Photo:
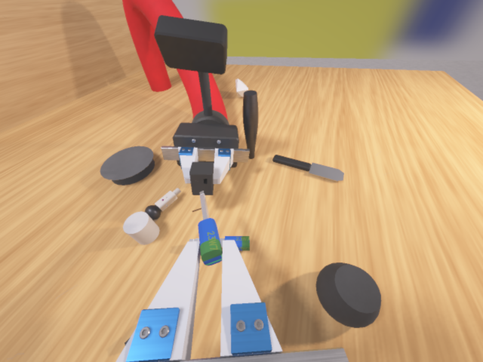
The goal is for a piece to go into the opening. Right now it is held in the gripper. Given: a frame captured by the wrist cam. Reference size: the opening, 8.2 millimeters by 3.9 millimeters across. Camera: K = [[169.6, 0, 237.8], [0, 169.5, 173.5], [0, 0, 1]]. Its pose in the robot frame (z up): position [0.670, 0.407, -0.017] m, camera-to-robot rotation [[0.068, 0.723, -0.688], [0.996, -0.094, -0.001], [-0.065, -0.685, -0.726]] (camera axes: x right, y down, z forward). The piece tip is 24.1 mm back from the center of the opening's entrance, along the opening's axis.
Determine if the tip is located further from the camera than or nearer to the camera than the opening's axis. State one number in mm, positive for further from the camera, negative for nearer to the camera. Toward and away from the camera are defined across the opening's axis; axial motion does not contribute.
-4.4

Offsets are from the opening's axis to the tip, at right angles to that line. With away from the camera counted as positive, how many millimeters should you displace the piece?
4.4 mm

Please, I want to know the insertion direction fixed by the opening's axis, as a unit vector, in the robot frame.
[-0.99, 0.00, -0.14]

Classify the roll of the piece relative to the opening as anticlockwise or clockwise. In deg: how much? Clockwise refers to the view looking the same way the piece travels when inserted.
Unclear from this view: probably between 24.0 degrees clockwise and 20.0 degrees anticlockwise. I'd look again from closer, or from another side.

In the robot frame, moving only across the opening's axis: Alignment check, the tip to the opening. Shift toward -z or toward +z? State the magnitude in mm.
4.5 mm -z

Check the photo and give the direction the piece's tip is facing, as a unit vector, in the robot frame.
[-0.94, -0.22, -0.25]

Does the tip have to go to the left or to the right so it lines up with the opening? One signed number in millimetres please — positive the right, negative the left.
1.2

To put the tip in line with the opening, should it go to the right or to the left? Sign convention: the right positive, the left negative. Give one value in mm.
1.2

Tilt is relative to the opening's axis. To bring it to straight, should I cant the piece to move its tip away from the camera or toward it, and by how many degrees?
Tip toward the camera, 10.6°

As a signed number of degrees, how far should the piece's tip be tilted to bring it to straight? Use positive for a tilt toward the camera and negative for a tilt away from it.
+10.6°

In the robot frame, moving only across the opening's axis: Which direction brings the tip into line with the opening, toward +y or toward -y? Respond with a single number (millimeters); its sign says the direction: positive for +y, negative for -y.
-0.1

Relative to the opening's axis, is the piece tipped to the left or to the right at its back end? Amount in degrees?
10.3 degrees right

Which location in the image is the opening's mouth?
(205, 181)

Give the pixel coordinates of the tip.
(202, 194)

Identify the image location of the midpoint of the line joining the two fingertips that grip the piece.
(211, 243)

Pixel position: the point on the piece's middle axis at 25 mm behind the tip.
(205, 211)

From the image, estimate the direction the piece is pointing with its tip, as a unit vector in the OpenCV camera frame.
[-0.27, -0.49, 0.83]

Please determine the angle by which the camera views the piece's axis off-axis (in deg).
36.4

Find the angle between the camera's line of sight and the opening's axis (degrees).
41.5

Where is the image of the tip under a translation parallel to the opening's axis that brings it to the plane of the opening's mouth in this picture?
(204, 178)

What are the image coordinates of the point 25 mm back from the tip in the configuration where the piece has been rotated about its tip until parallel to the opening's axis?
(199, 214)
